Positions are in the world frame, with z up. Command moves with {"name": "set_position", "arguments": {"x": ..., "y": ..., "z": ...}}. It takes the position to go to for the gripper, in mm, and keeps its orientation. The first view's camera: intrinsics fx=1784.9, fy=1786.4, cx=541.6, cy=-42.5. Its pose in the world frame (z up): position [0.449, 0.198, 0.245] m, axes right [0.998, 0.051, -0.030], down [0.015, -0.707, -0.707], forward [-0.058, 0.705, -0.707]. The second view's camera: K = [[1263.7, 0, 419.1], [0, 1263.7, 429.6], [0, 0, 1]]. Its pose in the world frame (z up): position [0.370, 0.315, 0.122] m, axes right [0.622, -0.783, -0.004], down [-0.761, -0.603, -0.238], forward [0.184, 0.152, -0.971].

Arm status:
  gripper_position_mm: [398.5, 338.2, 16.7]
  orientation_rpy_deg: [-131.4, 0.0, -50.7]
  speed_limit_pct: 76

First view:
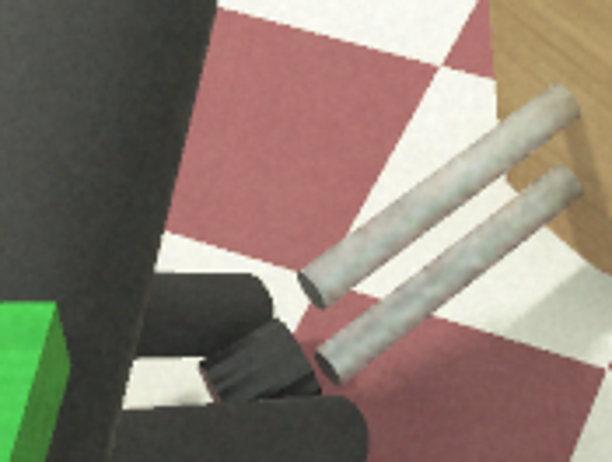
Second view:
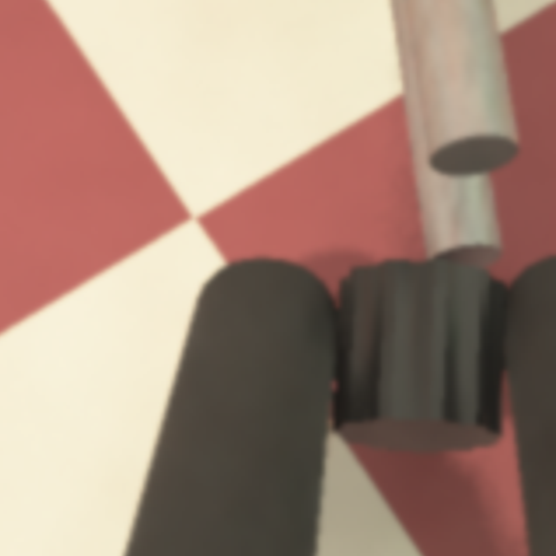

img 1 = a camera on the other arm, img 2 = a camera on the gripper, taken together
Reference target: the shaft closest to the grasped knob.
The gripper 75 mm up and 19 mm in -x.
{"name": "set_position", "arguments": {"x": 379.5, "y": 338.2, "z": 91.7}}
